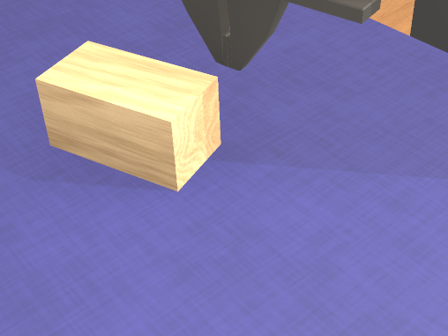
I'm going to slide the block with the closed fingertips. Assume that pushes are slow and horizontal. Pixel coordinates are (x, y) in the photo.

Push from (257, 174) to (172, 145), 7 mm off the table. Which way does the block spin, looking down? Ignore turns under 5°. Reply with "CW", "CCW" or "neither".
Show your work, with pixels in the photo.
In the photo, it goes mostly left.
The center of mass is at (130, 112). Projected to the push's height, it's at (133, 132).
The push's line passes through the center of mass.
Pushing left, through the center of mass, slides it with almost no turn.
Answer: neither
